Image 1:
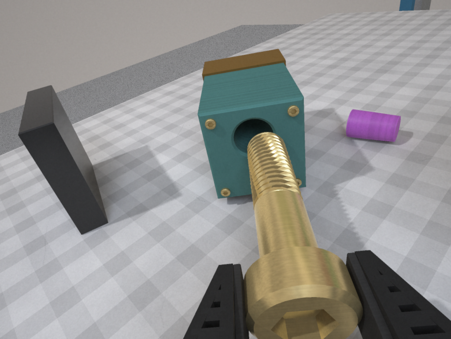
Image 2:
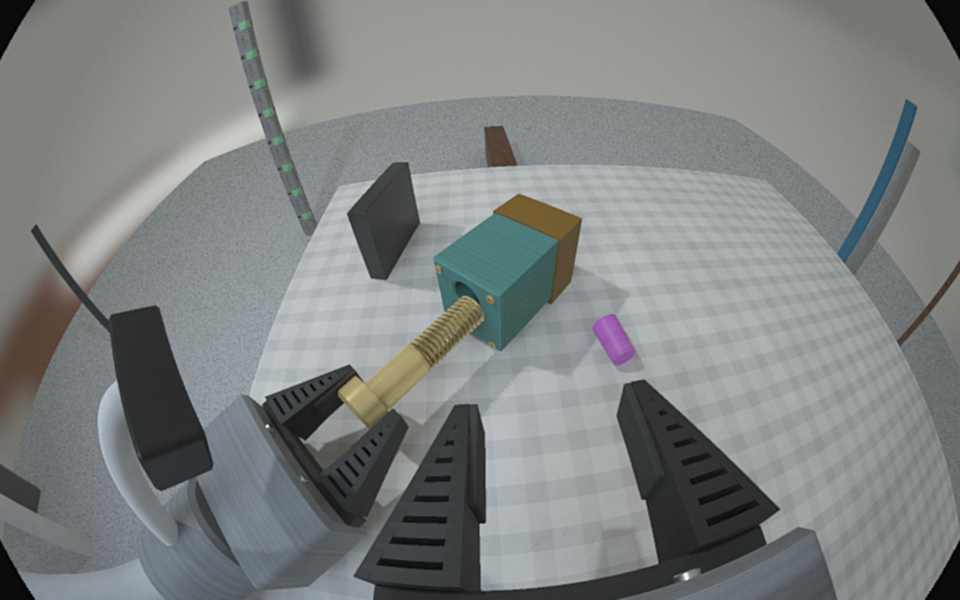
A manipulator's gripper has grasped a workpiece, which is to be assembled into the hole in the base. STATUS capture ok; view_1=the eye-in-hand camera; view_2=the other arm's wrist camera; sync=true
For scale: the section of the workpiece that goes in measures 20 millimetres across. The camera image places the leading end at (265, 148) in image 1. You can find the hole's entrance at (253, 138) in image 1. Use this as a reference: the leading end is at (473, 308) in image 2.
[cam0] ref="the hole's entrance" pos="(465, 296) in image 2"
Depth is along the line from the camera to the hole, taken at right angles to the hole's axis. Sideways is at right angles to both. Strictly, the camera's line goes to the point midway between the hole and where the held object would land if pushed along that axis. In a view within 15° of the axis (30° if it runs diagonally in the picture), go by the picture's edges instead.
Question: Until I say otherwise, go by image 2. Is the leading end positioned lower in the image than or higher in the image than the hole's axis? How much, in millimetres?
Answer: lower, 8.1 mm
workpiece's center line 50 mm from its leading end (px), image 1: (280, 214)
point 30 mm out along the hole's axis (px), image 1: (259, 172)
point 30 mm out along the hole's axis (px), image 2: (430, 328)
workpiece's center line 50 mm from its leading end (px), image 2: (413, 363)
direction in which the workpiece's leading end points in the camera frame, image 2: [0.65, -0.59, 0.48]
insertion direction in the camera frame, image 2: [0.65, -0.59, 0.48]
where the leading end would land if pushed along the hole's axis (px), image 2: (473, 308)
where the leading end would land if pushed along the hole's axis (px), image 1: (265, 147)
